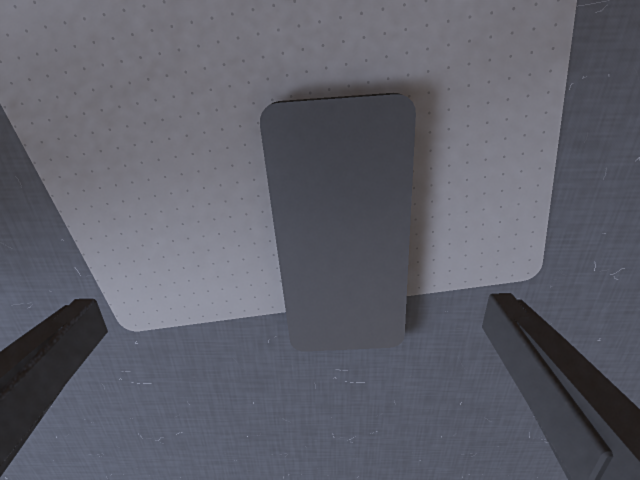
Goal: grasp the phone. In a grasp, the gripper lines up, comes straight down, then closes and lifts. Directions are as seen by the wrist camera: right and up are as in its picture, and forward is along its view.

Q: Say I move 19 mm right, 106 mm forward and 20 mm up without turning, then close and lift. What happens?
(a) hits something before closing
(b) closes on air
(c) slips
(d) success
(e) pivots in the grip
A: d

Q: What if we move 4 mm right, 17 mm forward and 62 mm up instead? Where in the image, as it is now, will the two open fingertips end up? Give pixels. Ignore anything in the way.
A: (145, 118) and (471, 110)

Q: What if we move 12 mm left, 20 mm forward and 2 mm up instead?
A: (103, 298) and (420, 294)

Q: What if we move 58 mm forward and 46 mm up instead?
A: (183, 185) and (423, 180)

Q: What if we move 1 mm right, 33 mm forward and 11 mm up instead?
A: (158, 266) and (445, 262)

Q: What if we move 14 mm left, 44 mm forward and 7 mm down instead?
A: (136, 310) and (399, 307)

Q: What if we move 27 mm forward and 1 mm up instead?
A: (149, 296) and (449, 292)

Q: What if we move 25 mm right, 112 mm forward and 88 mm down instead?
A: (260, 422) and (439, 421)
